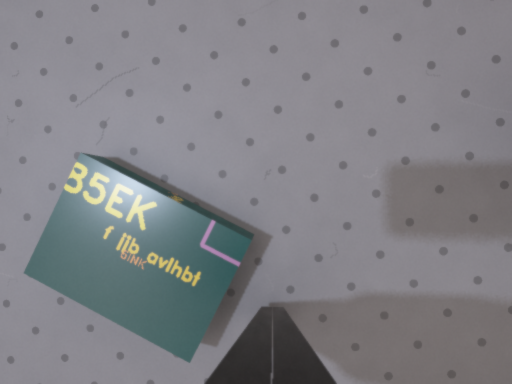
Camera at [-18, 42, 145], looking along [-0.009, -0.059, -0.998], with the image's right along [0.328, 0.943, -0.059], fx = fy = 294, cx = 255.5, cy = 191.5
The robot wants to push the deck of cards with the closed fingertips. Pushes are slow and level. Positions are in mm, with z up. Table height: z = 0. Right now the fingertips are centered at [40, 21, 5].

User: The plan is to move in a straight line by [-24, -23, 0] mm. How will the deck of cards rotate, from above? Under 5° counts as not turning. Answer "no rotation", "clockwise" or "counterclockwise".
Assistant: no rotation
